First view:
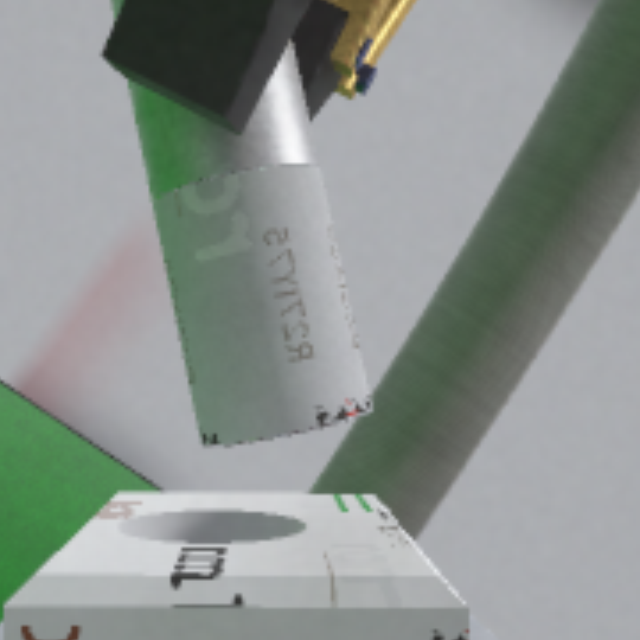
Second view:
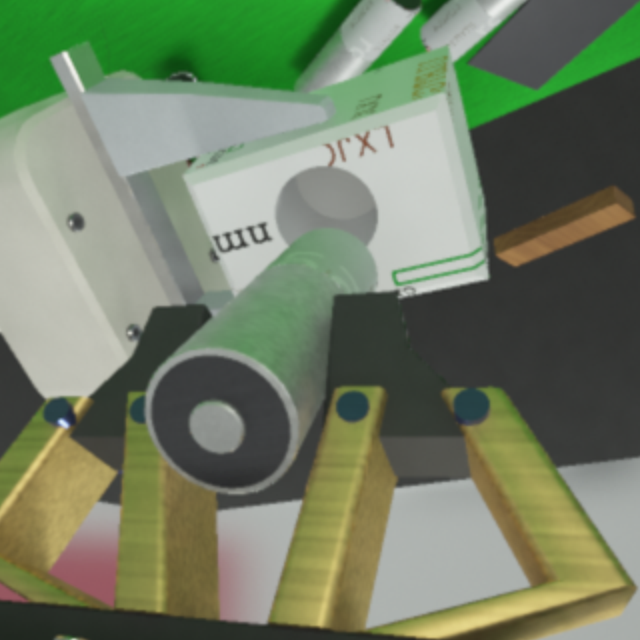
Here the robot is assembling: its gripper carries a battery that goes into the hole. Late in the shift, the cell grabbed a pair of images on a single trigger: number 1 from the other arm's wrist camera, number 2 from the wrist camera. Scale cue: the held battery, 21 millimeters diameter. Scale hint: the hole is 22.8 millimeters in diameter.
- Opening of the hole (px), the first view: (211, 525)
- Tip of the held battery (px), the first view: (287, 429)
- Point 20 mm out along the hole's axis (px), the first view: (212, 357)
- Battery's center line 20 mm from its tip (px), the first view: (253, 267)
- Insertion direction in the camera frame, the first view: [0.00, 1.00, -0.07]
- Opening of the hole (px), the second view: (325, 216)
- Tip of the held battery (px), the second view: (328, 276)
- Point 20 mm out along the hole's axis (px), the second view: (310, 256)
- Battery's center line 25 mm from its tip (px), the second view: (301, 313)
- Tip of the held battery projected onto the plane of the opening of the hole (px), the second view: (336, 253)
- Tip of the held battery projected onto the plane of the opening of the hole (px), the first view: (287, 526)
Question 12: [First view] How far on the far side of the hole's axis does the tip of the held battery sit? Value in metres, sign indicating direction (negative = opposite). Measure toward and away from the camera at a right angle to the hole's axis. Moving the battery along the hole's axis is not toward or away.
-0.0005
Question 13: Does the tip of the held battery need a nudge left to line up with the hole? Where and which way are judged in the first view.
Yes
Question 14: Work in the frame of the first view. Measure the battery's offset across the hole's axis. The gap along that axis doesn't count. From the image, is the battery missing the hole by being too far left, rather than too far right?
No
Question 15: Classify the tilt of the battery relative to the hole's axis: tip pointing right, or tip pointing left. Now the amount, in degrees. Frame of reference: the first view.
Right, 12 degrees
